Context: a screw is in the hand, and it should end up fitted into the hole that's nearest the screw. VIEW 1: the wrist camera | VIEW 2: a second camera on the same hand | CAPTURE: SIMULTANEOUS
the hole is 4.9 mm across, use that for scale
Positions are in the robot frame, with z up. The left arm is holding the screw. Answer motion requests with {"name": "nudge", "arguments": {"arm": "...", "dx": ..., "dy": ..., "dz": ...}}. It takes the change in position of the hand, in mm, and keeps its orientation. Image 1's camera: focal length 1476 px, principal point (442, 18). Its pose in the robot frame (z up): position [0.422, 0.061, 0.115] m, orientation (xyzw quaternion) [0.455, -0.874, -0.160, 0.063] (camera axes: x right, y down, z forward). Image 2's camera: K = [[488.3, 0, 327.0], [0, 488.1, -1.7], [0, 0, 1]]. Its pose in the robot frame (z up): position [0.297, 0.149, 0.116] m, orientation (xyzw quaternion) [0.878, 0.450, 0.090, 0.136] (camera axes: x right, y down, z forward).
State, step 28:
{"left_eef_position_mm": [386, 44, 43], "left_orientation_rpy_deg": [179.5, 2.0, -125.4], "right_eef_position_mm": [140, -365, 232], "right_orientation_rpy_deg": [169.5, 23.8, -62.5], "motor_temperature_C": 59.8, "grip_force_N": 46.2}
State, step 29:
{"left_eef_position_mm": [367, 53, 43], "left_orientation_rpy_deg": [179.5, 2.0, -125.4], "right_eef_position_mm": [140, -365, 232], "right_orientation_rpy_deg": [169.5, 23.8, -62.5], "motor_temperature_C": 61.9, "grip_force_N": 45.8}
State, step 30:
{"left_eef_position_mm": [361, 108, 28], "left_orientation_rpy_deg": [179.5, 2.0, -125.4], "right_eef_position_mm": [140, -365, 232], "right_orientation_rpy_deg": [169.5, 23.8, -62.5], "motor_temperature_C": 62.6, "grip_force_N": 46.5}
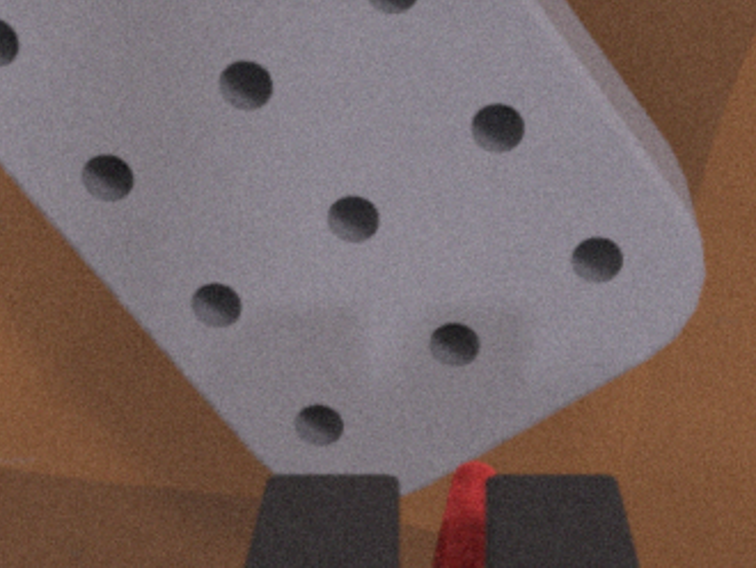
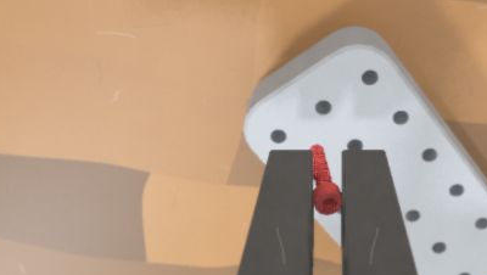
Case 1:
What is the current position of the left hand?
[361, 108, 28]
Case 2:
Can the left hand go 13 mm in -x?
{"name": "nudge", "arguments": {"arm": "left", "dx": -13, "dy": 0, "dz": 0}}
